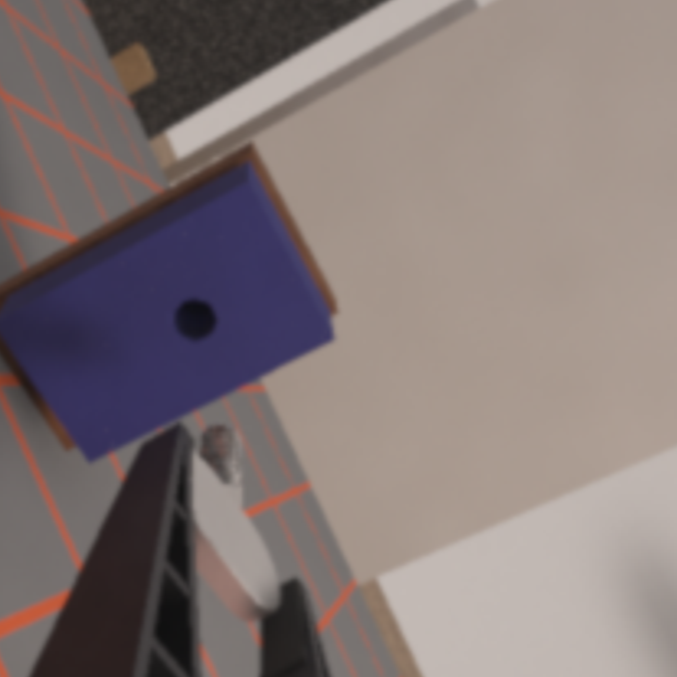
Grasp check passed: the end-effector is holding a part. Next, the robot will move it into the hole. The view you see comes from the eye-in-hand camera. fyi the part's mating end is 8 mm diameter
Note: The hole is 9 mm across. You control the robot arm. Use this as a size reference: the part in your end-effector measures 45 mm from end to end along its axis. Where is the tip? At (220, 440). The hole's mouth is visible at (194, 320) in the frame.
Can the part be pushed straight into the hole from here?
Not yet. Swing the part's tail end 2 degrees closer to the camera, pivoting on its tip. Shift the part 8 mm left and 15 mm closer to the camera. Then slide it straight in.
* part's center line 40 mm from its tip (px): (219, 556)
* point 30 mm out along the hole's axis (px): (186, 375)
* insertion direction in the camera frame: [0.03, -0.47, 0.88]
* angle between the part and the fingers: 0 degrees
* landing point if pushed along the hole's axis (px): (223, 387)
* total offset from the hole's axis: 17 mm
